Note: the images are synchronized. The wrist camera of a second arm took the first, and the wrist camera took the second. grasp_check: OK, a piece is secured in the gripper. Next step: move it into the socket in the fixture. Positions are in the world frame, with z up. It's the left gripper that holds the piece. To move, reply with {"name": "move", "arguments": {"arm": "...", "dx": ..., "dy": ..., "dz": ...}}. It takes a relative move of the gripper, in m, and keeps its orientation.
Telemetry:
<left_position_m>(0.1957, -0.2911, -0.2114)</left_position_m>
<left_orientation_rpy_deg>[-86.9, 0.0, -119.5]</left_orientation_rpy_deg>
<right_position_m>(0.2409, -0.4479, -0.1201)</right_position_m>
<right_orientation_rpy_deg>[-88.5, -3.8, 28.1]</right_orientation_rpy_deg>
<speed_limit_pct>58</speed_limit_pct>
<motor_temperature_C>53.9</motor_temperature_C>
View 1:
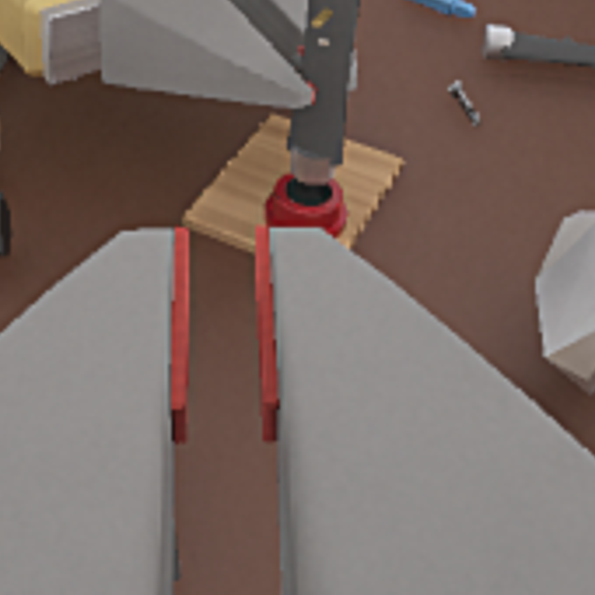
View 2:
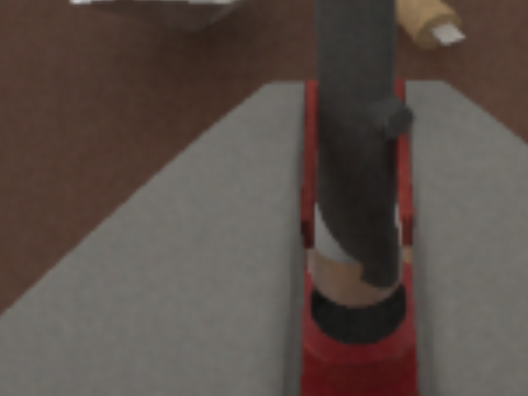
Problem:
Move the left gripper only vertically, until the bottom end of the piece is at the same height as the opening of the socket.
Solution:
{"name": "move", "arguments": {"arm": "left", "dx": 0.0000, "dy": 0.0000, "dz": -0.0071}}
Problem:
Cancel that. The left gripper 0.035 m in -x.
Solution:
{"name": "move", "arguments": {"arm": "left", "dx": -0.0350, "dy": 0.0000, "dz": 0.0000}}
